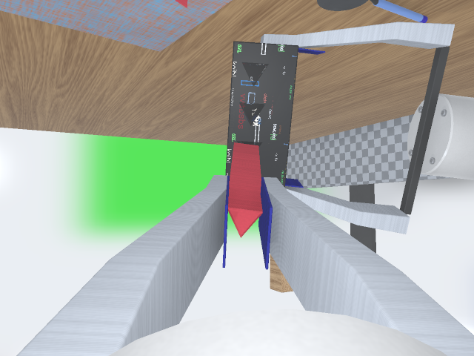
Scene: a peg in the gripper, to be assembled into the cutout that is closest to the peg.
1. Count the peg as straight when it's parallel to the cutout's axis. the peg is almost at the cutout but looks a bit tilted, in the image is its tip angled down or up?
its tip is angled up.
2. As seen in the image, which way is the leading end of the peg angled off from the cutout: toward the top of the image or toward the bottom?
top
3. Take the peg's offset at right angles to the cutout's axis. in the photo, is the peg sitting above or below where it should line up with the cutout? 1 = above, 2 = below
1
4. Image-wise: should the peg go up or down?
Down
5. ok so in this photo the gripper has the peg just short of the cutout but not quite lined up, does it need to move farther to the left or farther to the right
farther to the right
